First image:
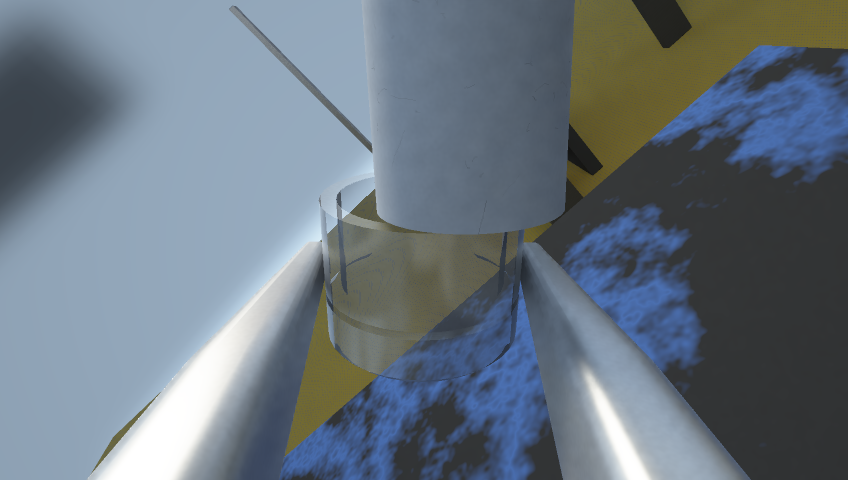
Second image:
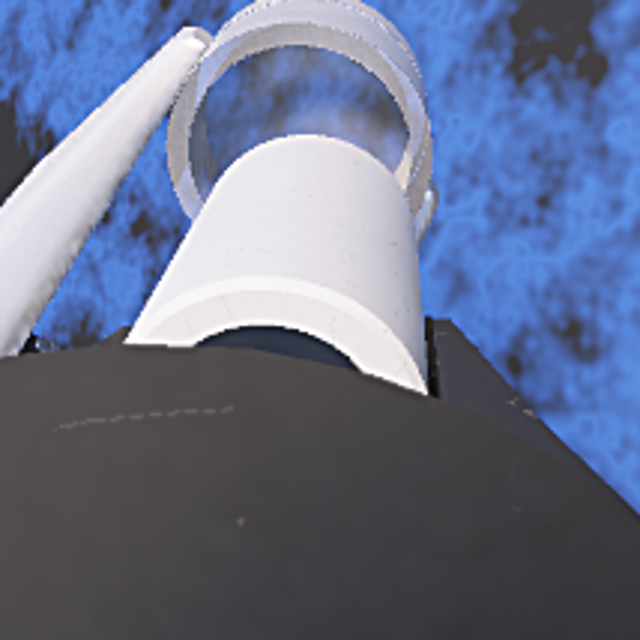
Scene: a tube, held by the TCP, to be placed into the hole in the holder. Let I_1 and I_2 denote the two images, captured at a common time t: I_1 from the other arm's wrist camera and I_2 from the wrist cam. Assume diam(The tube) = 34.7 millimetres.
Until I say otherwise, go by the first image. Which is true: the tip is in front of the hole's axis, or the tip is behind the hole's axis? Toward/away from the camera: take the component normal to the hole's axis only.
in front
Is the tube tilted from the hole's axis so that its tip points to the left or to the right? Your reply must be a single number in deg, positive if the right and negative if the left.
3
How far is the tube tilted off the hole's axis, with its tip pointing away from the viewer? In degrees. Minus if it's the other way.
-4
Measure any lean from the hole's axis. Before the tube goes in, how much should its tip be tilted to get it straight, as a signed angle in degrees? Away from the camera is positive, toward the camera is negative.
+4°
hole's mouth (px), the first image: [423, 195]
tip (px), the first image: [469, 205]
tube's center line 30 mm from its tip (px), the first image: [467, 33]
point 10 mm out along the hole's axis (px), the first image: [423, 147]
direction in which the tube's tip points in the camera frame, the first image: [0.03, 0.94, 0.33]
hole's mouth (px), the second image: [300, 156]
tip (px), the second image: [309, 240]
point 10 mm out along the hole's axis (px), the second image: [295, 175]
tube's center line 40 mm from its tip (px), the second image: [289, 329]
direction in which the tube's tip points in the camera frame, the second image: [-0.01, -0.32, 0.95]
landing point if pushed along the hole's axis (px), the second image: [309, 236]
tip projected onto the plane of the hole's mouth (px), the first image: [469, 213]
